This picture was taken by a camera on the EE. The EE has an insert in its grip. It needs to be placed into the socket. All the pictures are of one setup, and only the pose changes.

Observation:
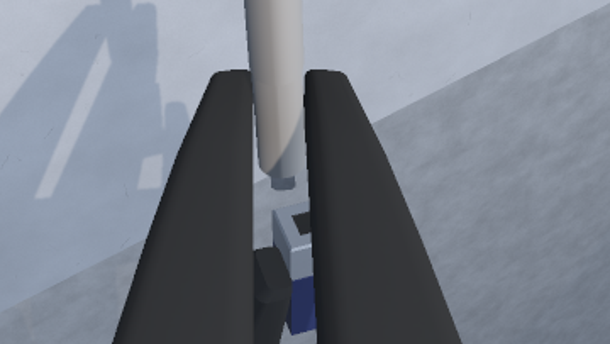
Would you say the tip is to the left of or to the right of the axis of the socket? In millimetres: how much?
Left, 4.3 mm
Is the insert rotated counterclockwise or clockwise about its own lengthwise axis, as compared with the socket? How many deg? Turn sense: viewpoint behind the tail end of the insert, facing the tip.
Clockwise, 18°
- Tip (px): (283, 184)

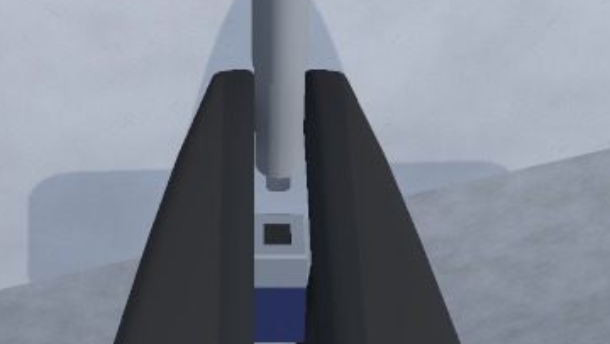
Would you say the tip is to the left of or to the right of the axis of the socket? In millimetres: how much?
0.0 mm
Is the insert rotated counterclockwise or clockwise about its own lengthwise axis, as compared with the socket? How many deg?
0°
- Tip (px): (277, 186)

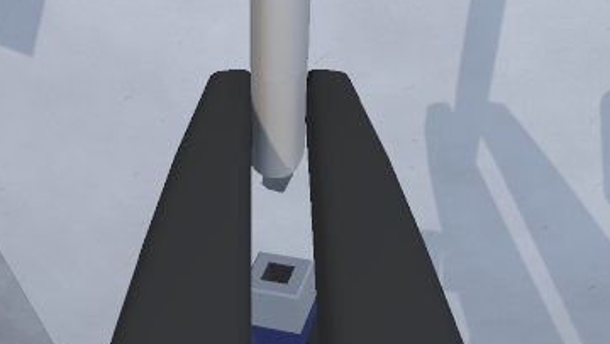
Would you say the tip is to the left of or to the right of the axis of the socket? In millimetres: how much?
Right, 1.0 mm
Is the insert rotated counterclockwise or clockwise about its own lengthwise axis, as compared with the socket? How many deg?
Clockwise, 2°
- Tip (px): (277, 186)

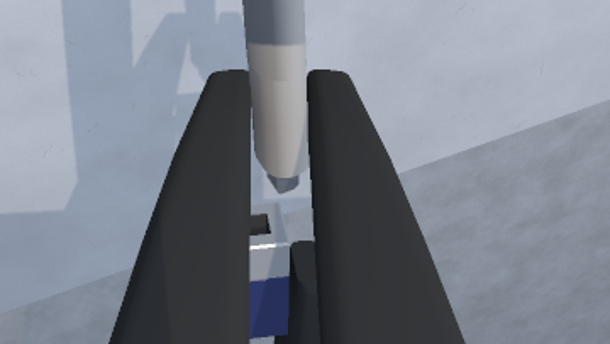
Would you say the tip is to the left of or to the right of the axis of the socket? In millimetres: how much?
Right, 4.8 mm
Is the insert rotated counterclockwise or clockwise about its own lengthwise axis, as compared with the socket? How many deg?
Counterclockwise, 16°
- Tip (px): (283, 187)
